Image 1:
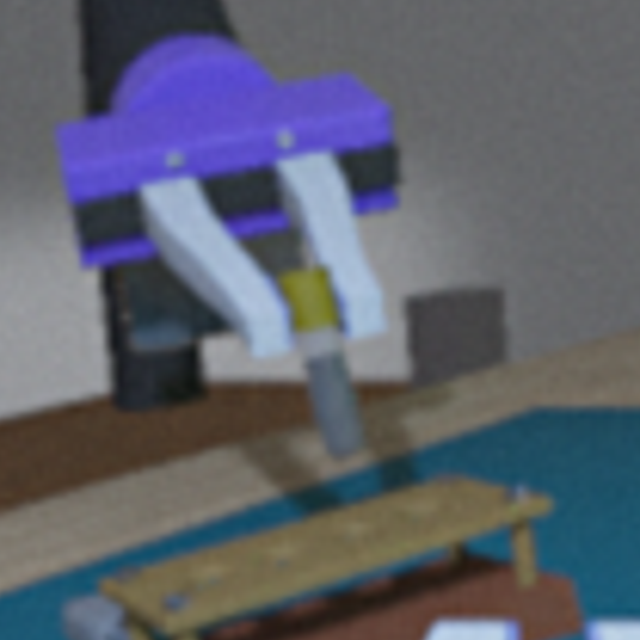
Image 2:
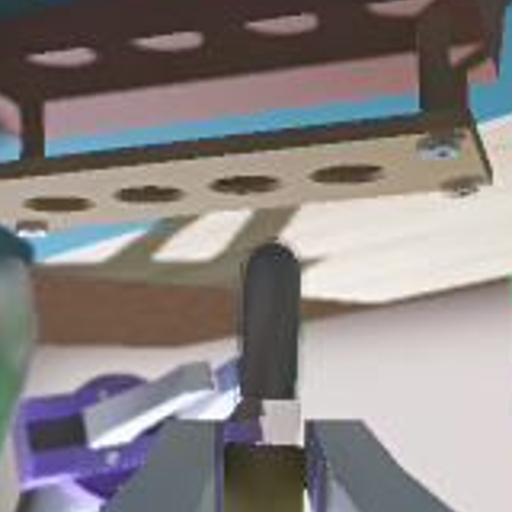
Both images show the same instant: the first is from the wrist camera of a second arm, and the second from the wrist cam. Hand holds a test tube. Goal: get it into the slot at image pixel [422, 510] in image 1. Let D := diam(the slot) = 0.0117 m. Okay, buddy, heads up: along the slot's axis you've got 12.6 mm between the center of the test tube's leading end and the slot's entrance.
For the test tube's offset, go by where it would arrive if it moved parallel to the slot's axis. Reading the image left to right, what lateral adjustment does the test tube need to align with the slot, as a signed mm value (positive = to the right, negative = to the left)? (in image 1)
+15.4 mm
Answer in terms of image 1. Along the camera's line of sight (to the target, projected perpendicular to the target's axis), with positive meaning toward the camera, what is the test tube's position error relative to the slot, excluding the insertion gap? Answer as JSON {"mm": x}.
{"mm": -7.3}
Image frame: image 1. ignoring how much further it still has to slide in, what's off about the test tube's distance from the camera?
it's too far
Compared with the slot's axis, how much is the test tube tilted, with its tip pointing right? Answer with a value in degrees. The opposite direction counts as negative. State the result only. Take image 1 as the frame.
4
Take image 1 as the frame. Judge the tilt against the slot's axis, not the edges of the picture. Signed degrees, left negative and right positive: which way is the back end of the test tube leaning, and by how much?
-4°
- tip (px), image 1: (348, 461)
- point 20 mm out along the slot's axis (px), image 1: (409, 427)
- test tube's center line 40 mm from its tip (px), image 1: (309, 297)
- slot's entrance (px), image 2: (349, 174)
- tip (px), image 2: (274, 238)
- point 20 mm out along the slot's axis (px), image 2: (354, 290)
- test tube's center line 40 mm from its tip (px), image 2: (263, 490)
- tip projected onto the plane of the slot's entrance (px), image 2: (271, 161)
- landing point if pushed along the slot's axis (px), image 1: (356, 512)
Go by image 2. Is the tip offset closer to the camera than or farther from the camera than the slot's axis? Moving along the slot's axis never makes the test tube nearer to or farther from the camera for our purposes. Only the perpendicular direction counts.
closer
